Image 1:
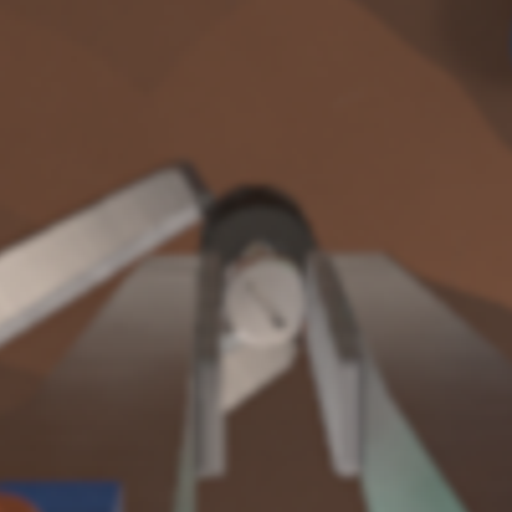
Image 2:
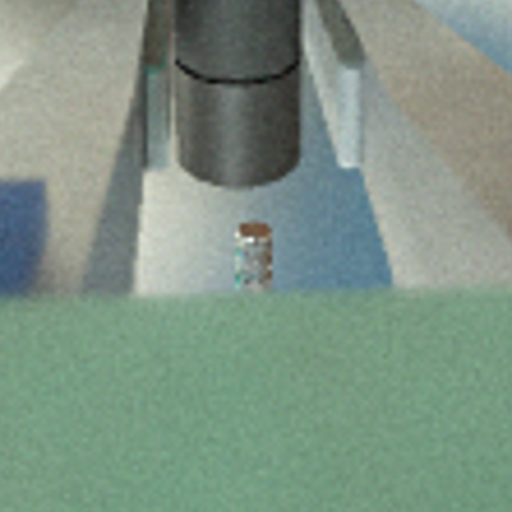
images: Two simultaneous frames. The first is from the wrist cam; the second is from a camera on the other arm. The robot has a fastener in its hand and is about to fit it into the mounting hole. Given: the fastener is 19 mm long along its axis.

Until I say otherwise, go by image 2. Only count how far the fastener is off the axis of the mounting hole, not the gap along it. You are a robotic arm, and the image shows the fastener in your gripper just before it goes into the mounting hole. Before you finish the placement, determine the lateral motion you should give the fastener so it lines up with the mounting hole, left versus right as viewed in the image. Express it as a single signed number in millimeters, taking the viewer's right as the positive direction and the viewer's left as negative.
-1.5 mm
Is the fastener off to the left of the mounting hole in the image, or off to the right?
It's off to the right.
